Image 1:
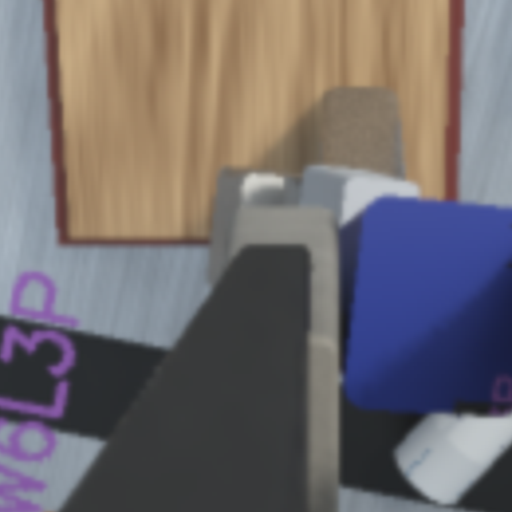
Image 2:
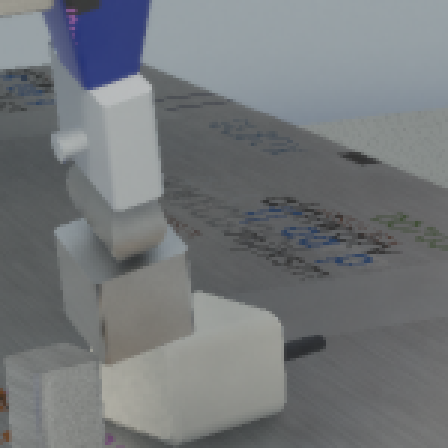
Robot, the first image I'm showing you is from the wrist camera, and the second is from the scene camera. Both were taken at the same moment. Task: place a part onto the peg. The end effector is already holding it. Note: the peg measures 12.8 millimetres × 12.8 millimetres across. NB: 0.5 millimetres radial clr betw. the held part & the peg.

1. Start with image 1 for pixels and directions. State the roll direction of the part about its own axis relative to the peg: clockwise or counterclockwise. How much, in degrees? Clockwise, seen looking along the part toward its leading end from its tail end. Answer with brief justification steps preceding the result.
Across its leading end, its midline runs from (265, 294) to (279, 171)
Matched to the peg, that would run from (274, 294) to (269, 170)
So it's rolled about 9° clockwise
Answer: 9° clockwise

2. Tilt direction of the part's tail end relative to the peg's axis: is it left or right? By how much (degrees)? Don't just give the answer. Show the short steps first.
Leading end at (272, 232)
50 mm back along its center line: (369, 274)
If it were straight, that would be at (258, 420)
The difference has a component of 108.1 px right
At about 9.01 px/mm, that's 108.1 / 9.01 = 12.0 mm
Its tail end leans asin(12.0 / 50) = 14° that way, so its leading end points left
Answer: 14° right

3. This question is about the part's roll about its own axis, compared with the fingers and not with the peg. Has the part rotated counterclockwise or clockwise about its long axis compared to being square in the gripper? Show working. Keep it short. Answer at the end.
Across its leading end, its midline runs from (265, 294) to (279, 171)
Square in the fingers, that would run from (272, 294) to (272, 170)
So it's rolled about 6° clockwise
Answer: Clockwise

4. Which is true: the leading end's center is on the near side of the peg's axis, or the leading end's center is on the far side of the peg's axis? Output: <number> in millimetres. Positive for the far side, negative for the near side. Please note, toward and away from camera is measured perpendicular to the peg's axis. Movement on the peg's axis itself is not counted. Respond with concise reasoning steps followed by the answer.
Image 1: leading end at (272, 232), peg at (364, 249)
Image 2: leading end at (130, 322), peg at (51, 358)
Let g be the gap along the axis, d the offset away from image 1's camera, and s the offset to the right in image 1
s ≈ -12.7 mm
In image 1 it looks -2.8 mm out along the axis: 0.43 g + 0.9 d + 0.05 s = -2.8
In image 2 it looks 4.9 mm out along the axis: 0.96 g + 0.26 d - 0.14 s = 4.9
Solving: g = 4.5 mm, d = -4.5 mm
Answer: -4.5

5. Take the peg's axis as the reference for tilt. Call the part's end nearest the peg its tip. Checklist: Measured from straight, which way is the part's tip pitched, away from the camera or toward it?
The tip is pitched 20° away from the camera.

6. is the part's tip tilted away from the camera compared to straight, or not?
yes

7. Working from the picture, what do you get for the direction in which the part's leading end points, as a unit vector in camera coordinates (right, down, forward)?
[-0.26, -0.05, 0.96]

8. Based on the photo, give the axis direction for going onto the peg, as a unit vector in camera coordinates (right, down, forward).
[-0.01, -0.38, 0.92]

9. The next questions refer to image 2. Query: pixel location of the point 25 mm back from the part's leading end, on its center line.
(115, 203)

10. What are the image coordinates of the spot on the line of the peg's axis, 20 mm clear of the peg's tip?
(43, 241)

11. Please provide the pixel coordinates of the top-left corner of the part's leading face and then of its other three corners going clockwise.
(63, 312), (153, 278), (198, 333), (105, 369)

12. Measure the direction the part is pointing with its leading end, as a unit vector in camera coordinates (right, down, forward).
[0.05, 0.80, 0.60]

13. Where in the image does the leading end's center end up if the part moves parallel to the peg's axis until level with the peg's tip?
(131, 348)

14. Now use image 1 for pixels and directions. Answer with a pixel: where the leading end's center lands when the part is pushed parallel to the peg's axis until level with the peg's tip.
(273, 219)

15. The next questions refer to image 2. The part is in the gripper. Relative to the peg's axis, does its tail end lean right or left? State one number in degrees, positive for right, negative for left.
-3

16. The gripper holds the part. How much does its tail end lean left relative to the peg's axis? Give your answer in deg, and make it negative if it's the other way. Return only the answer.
3
